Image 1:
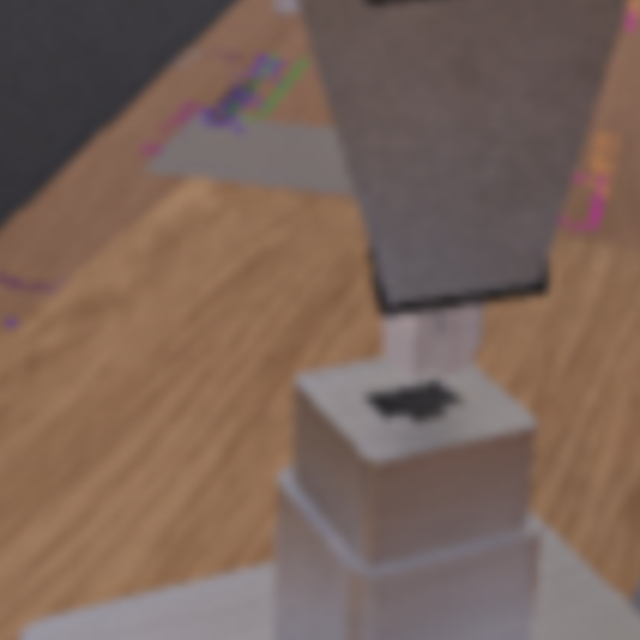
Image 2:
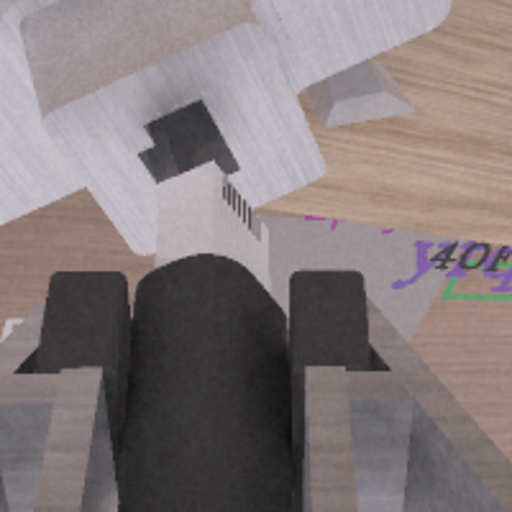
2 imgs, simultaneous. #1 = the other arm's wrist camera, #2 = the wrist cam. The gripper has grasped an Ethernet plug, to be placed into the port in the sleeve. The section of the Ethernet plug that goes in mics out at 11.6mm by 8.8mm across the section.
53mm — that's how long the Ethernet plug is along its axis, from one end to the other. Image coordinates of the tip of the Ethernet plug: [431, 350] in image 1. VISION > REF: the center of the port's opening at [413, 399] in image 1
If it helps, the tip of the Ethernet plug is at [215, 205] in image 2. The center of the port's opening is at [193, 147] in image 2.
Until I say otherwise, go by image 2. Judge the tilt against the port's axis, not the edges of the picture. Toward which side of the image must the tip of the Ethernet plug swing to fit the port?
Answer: Left
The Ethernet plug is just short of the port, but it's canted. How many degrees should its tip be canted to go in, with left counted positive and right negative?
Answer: +13.9°
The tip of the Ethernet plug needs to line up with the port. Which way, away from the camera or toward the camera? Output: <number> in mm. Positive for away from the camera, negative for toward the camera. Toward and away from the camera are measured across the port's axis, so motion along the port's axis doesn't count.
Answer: -2.3
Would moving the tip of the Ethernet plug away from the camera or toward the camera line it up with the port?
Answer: Toward
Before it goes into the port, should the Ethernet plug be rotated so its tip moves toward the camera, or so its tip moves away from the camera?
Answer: It should be rotated so its tip moves toward the camera.
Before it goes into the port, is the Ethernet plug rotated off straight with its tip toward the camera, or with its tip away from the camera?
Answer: It's rotated with its tip away from the camera.
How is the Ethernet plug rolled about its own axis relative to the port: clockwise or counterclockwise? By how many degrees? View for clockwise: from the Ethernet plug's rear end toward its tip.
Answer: Counterclockwise, 9.6°
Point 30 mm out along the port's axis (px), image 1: [425, 194]
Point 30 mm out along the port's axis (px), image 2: [263, 353]
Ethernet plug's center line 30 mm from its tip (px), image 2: [210, 424]
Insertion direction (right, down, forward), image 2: [-0.31, -0.77, 0.56]
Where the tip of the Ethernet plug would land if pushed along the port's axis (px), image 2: [200, 161]
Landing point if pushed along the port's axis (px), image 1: [428, 396]
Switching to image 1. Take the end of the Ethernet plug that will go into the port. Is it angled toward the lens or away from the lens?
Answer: Away from the lens
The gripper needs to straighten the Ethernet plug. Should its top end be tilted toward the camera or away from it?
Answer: away
